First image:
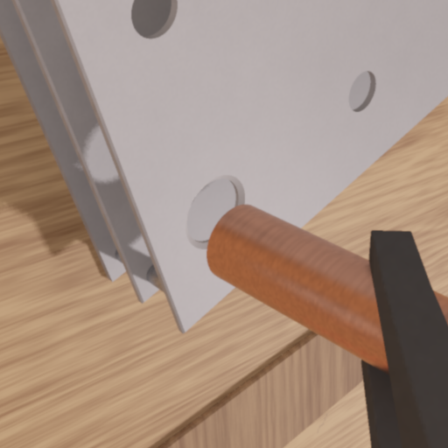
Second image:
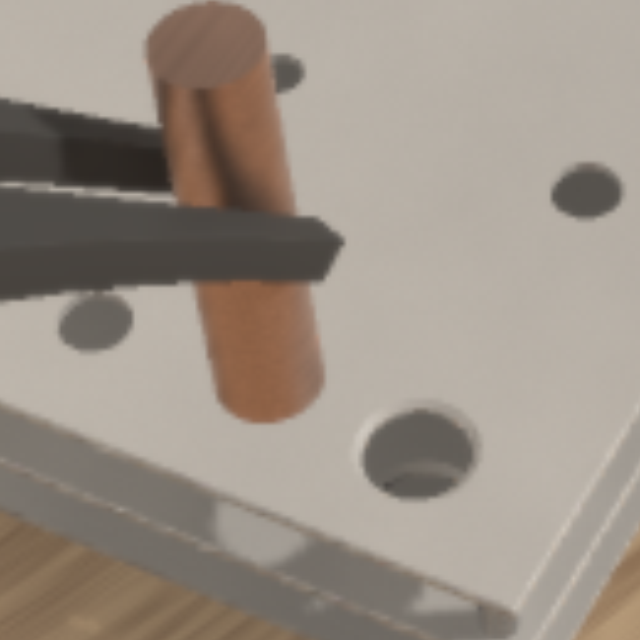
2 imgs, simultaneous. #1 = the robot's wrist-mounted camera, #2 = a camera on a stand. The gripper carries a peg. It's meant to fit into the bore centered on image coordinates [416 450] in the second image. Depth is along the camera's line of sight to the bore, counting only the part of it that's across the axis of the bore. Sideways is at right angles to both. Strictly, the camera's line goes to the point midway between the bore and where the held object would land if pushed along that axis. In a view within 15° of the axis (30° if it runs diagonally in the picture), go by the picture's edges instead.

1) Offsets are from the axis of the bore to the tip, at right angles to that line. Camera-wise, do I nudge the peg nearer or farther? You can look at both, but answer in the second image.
farther

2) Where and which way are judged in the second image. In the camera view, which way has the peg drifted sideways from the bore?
To the left

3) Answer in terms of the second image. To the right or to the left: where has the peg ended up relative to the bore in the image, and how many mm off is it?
To the left, 17.1 mm

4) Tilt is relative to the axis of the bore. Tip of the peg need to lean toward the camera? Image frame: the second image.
No

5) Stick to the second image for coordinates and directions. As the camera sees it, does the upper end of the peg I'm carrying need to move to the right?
Yes

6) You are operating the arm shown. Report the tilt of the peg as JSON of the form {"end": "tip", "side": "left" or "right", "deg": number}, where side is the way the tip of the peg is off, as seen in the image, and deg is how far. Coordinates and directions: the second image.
{"end": "tip", "side": "right", "deg": 2}
